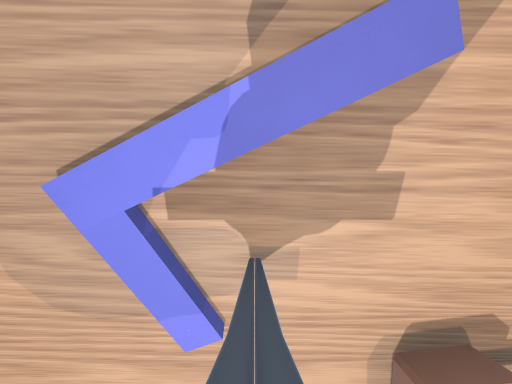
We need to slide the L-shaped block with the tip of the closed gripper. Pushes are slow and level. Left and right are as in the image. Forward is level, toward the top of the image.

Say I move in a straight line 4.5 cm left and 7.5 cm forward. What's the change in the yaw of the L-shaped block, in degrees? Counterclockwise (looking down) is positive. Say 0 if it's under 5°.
0

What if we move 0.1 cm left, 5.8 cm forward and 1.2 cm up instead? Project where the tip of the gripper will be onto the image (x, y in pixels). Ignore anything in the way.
(251, 153)

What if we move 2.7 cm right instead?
(308, 263)
